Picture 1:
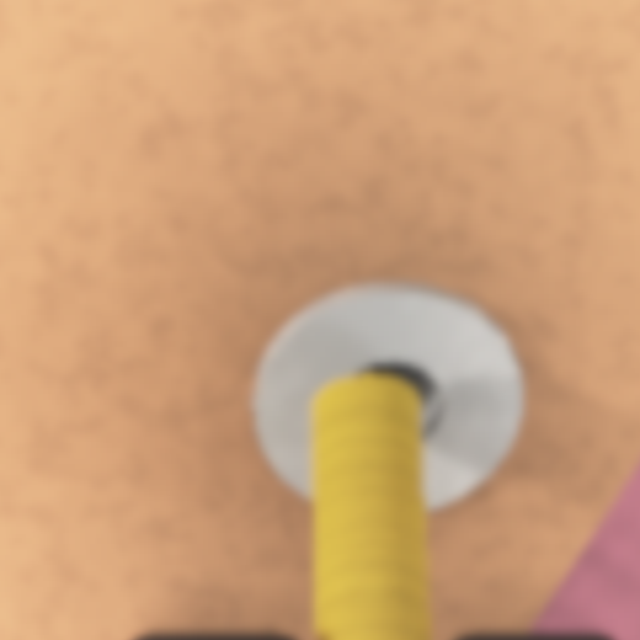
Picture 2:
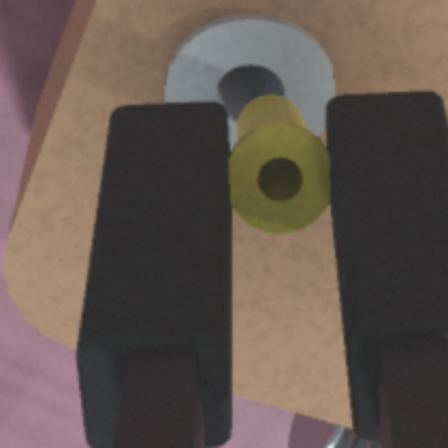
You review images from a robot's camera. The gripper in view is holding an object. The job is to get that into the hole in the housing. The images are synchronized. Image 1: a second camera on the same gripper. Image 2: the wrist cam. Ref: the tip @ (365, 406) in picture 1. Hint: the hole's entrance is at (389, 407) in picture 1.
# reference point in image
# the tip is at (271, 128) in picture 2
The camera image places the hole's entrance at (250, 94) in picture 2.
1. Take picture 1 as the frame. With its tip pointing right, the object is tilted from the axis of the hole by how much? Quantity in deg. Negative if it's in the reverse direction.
+6
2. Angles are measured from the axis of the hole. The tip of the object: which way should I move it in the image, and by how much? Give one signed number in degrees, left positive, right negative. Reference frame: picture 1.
6°
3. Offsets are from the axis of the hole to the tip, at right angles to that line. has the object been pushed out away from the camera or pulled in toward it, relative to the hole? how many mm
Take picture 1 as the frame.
pulled in toward the camera, 3 mm
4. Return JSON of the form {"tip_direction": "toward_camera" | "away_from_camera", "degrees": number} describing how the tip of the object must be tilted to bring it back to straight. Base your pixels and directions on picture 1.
{"tip_direction": "away_from_camera", "degrees": 21}
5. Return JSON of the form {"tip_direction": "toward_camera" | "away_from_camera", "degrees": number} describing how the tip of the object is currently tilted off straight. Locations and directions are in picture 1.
{"tip_direction": "toward_camera", "degrees": 21}
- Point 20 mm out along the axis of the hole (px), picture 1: (419, 587)
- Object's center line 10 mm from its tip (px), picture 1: (370, 534)
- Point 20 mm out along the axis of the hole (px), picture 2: (252, 199)
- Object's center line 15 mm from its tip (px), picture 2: (275, 154)
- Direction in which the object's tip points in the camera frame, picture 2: [-0.02, -0.08, 1.00]
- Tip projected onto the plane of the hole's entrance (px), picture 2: (270, 112)
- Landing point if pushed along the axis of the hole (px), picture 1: (361, 378)
